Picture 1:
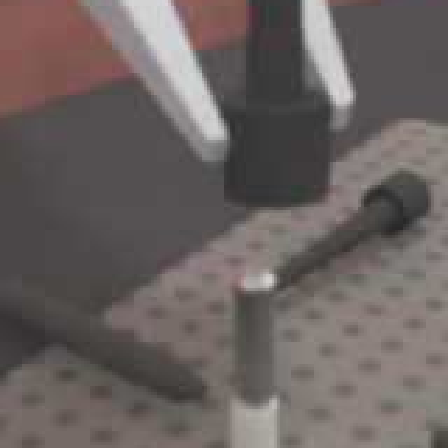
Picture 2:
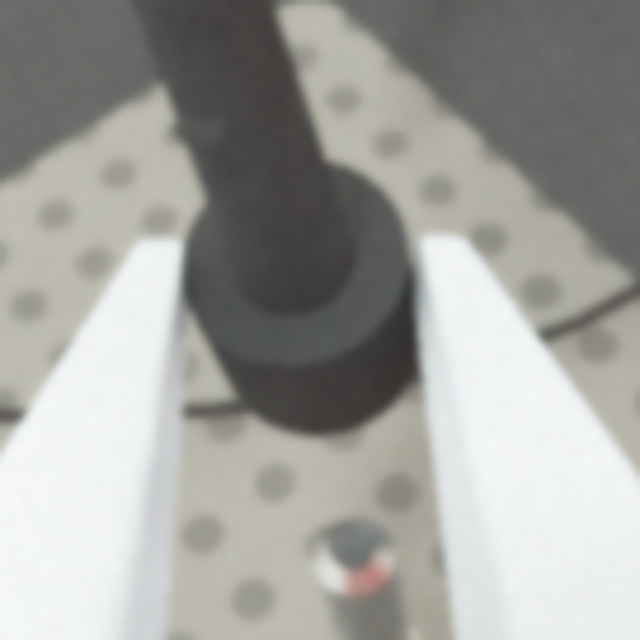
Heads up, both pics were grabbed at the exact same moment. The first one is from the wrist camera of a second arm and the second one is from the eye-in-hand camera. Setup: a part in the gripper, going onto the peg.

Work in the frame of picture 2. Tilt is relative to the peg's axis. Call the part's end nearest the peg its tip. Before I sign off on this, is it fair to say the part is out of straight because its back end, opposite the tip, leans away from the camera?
No

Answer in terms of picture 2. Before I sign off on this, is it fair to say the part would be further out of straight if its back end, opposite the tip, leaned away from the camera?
No

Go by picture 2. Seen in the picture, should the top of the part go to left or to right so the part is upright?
right

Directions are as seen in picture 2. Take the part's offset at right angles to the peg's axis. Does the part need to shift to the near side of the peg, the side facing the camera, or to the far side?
near
